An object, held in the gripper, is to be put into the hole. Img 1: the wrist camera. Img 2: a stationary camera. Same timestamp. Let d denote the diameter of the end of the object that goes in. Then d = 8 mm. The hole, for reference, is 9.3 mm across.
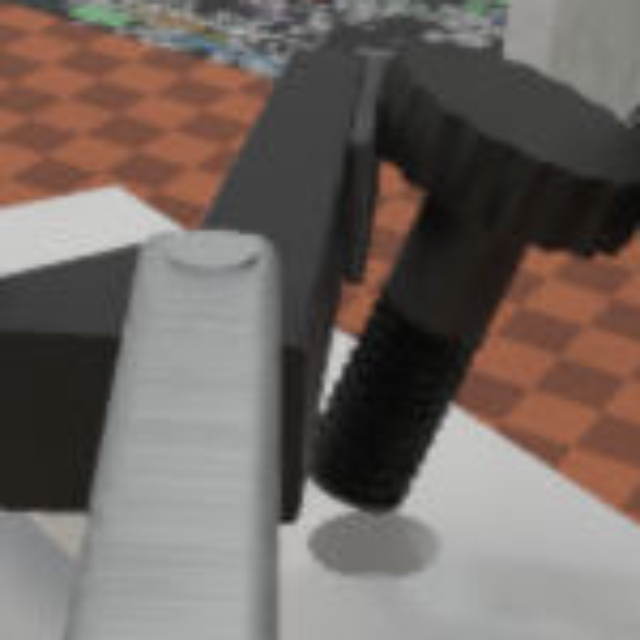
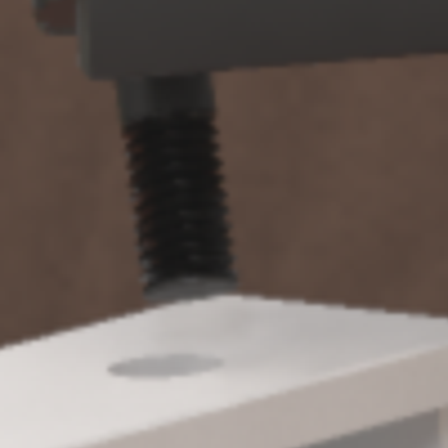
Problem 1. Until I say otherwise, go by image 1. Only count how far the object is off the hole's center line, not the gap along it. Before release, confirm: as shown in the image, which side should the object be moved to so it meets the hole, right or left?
Right
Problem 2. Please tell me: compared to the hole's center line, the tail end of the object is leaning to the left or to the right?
Right
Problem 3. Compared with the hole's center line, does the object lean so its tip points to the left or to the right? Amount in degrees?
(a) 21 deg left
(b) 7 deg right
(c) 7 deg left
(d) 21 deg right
a
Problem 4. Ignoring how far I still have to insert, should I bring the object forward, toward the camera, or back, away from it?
I should bring it back.
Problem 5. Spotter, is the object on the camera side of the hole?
Yes
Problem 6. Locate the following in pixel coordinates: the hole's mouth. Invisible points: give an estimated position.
(374, 543)
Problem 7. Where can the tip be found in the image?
(351, 480)
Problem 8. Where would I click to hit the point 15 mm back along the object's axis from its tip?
(441, 293)
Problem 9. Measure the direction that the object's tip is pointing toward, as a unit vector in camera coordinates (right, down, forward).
[-0.42, 0.88, 0.22]
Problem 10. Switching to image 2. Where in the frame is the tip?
(191, 293)
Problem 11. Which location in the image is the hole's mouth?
(165, 366)
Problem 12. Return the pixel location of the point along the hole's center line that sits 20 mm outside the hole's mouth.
(149, 117)
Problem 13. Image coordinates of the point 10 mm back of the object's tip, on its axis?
(175, 169)
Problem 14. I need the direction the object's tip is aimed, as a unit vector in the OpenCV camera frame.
[0.12, 0.97, -0.19]
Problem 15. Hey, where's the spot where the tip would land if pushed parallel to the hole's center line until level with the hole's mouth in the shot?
(196, 367)
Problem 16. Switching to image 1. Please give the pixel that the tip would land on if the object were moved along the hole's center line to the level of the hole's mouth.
(347, 559)
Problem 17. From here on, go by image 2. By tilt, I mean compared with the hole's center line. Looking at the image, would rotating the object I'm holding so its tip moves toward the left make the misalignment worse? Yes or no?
No
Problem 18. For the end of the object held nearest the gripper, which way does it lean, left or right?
left
